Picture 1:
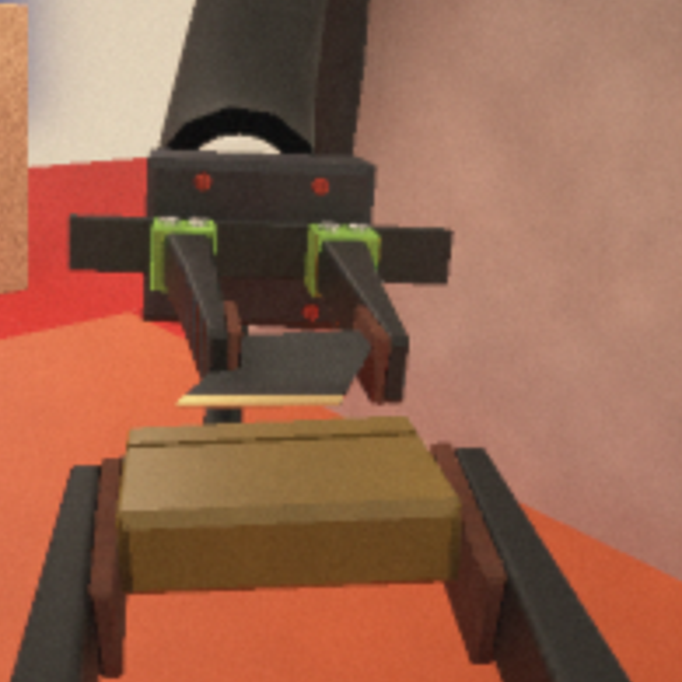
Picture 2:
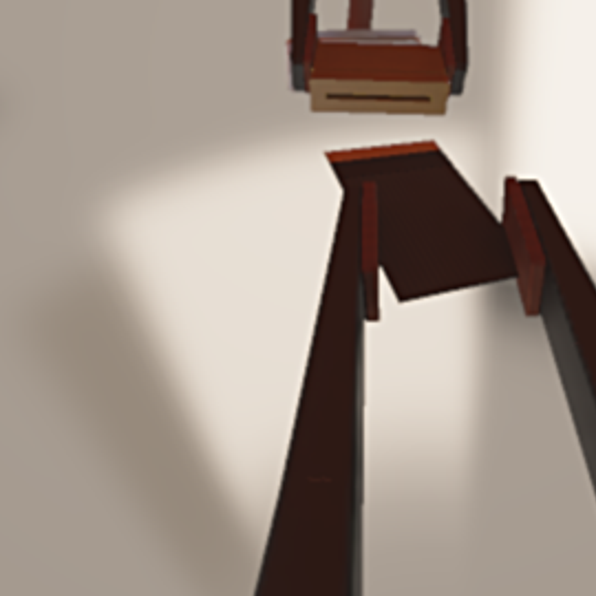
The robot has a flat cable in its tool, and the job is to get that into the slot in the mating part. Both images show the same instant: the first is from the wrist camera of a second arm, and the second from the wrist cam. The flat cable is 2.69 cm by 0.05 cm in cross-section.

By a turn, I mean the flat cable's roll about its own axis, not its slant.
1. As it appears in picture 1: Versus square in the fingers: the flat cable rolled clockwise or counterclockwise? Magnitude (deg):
11 degrees counterclockwise
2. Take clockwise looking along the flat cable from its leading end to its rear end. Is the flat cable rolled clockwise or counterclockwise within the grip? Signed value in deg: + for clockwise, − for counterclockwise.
-11
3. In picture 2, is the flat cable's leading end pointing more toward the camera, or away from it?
away
